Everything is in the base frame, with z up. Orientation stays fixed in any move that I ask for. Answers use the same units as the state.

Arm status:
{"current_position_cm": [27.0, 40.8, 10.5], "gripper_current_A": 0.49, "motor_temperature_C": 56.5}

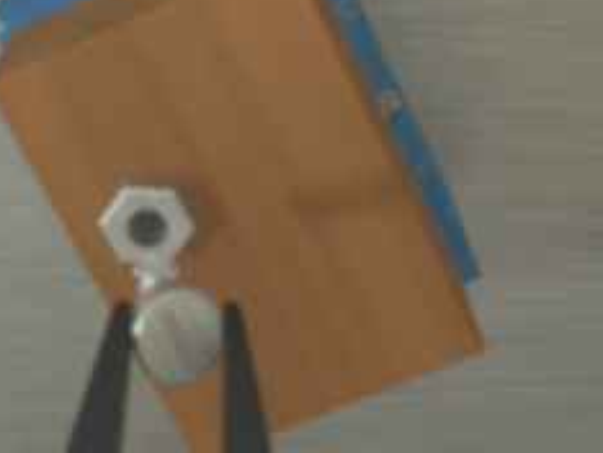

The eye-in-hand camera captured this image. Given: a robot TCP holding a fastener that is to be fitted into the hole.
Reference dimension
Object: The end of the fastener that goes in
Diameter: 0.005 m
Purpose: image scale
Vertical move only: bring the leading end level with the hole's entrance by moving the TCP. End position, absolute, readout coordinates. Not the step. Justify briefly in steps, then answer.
Now at [27.0, 40.8, 10.5]
Move by [0.0, 0.0, -0.8]
x: 27.0 + 0.0 = 27.0
y: 40.8 + 0.0 = 40.8
z: 10.5 - 0.8 = 9.7
=> [27.0, 40.8, 9.7]

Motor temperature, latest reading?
56.5 C
